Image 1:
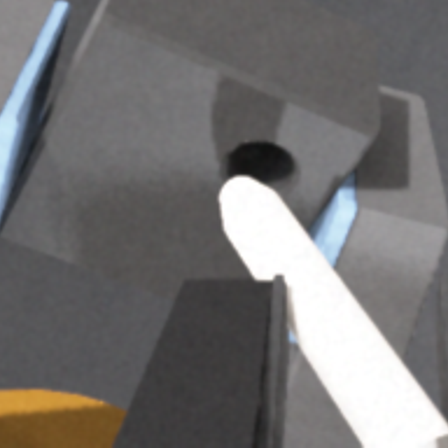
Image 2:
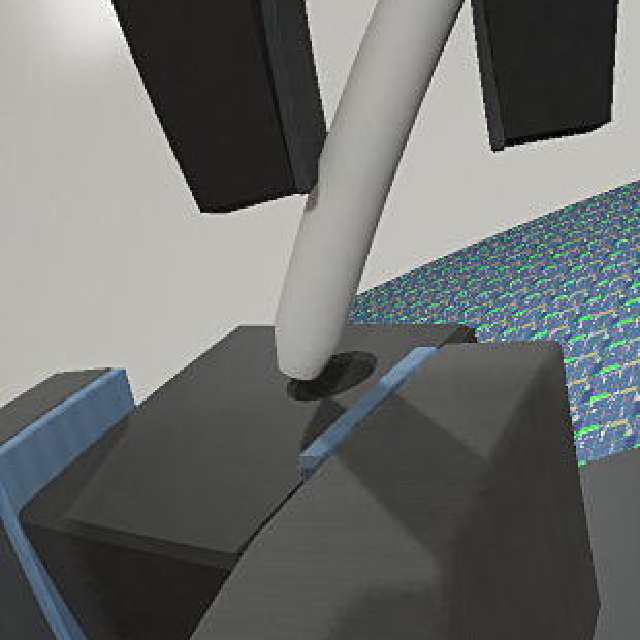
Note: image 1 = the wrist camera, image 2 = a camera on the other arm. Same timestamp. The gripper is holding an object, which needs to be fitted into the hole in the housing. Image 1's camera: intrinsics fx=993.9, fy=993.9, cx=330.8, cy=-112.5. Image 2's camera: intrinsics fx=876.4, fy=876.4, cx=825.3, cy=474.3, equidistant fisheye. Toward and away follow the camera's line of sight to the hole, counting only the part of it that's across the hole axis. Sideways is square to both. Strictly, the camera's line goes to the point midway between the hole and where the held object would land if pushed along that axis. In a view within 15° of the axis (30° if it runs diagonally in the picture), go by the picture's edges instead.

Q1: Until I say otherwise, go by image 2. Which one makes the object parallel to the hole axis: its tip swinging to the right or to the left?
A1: Right
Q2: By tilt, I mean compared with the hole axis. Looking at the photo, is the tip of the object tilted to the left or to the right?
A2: To the left.
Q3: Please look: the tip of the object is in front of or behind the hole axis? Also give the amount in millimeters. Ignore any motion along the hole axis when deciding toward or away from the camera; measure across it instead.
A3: 0 mm
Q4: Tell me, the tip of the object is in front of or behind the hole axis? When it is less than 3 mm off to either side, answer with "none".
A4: none
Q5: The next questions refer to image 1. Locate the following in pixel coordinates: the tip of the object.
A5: (237, 192)
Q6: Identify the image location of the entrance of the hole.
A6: (260, 171)
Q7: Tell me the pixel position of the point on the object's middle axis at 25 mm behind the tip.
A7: (382, 402)
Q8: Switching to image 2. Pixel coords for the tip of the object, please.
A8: (299, 368)
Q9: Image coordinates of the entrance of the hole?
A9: (331, 375)
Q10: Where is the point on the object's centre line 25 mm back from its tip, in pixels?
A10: (407, 32)
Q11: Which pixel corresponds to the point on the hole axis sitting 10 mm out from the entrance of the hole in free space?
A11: (295, 250)
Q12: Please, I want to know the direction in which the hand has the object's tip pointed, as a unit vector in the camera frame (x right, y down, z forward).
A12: [-0.45, 0.82, 0.34]
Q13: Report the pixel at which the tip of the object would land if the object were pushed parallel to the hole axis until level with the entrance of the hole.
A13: (305, 387)
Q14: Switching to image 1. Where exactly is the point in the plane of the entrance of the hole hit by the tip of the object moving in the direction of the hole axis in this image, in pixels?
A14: (239, 180)
